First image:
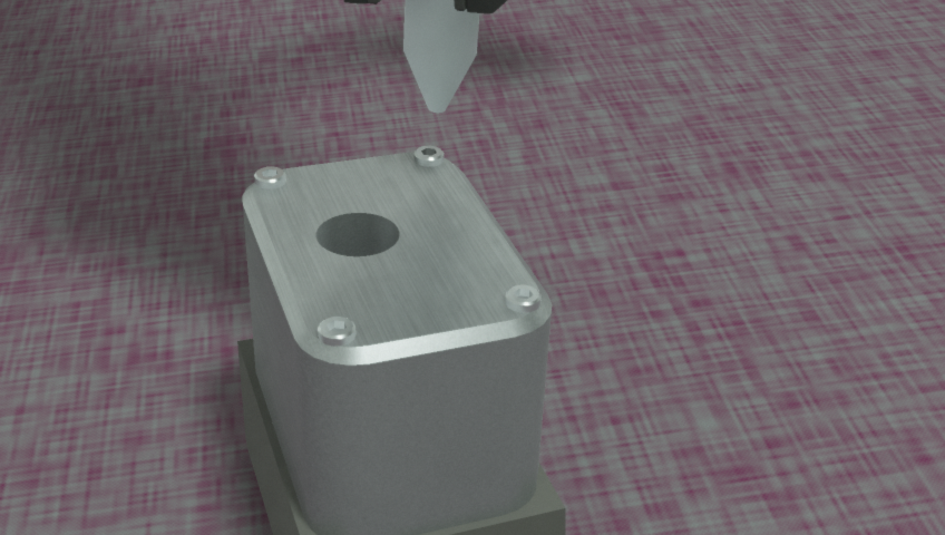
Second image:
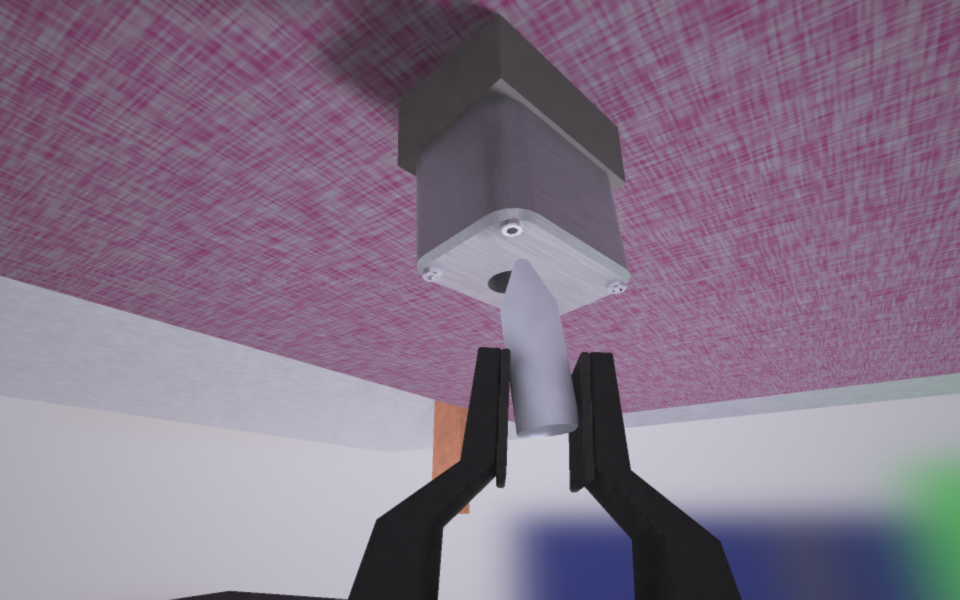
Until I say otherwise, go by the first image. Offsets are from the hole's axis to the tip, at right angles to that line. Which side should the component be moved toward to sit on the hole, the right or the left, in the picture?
left
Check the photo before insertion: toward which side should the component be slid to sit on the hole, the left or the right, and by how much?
The left, 13.1 mm
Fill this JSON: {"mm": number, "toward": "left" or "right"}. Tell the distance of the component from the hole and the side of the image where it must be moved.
{"mm": 13.1, "toward": "left"}
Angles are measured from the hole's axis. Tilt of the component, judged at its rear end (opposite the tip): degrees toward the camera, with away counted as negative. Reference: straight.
2.9°
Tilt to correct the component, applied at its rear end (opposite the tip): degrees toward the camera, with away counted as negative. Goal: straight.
-2.9°
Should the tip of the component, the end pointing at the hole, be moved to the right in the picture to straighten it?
Yes
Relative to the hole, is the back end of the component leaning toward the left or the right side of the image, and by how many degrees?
Toward the right side, 1.6 degrees
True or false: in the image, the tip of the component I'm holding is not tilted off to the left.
False
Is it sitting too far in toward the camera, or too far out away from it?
Too far out away from it
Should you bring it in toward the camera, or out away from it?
In toward the camera
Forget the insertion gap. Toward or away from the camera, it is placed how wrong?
Too far away from the camera
